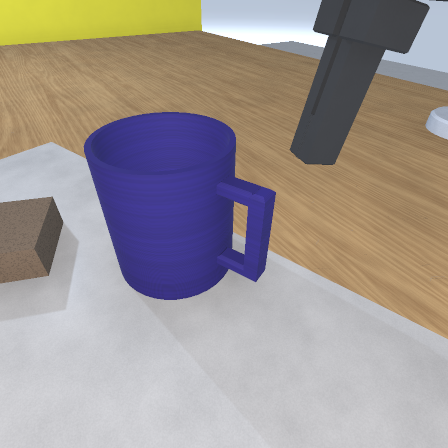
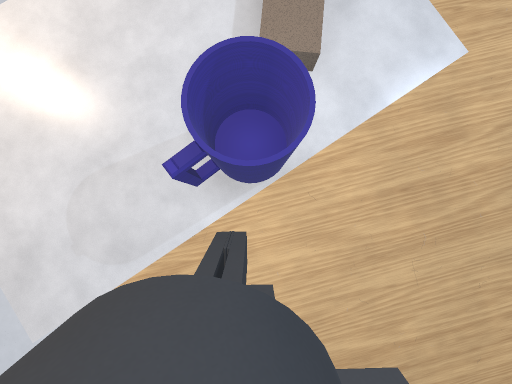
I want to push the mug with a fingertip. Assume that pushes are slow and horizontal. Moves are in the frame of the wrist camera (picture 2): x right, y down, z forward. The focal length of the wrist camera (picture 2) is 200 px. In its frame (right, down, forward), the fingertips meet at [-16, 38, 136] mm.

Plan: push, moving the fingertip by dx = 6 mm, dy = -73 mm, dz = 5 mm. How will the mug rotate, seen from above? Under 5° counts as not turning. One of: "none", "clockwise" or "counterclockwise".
none

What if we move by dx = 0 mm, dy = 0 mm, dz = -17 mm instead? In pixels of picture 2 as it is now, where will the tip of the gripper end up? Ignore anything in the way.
[229, 255]

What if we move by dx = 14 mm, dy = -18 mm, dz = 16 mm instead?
[252, 217]
